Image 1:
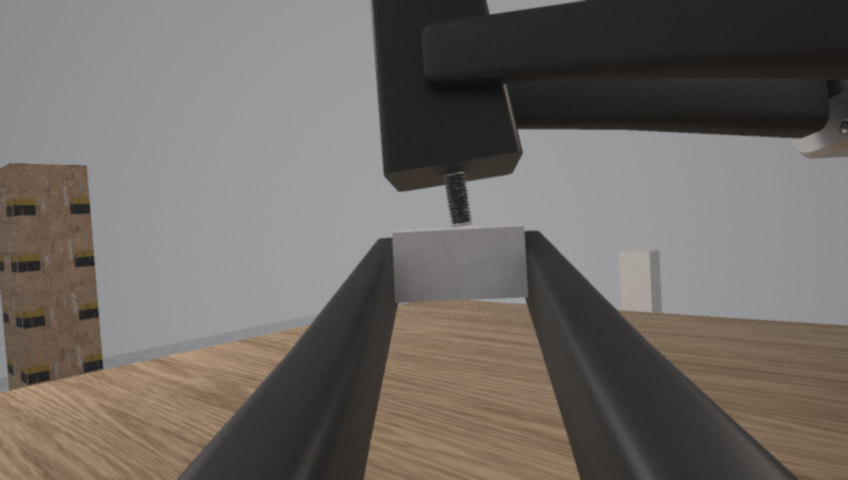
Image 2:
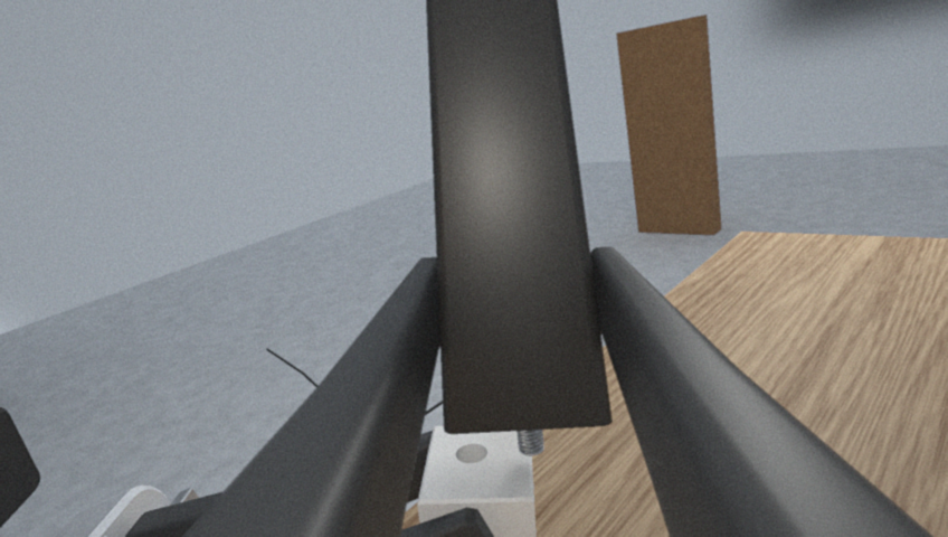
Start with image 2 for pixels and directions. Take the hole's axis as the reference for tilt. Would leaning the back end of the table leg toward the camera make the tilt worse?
No
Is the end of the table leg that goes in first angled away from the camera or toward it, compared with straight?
toward
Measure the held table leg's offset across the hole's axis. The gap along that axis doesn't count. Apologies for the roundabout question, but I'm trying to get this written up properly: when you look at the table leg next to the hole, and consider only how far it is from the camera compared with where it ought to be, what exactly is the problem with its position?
It's too close to the camera
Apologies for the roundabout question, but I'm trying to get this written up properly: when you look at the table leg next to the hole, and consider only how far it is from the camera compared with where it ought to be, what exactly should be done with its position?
Move it farther from the camera
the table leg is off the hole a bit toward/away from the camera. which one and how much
toward, 4 mm
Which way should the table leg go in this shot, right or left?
It should go left.
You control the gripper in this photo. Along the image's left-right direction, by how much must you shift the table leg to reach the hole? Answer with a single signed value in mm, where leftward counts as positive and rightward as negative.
+14 mm
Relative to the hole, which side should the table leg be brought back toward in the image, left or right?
Left
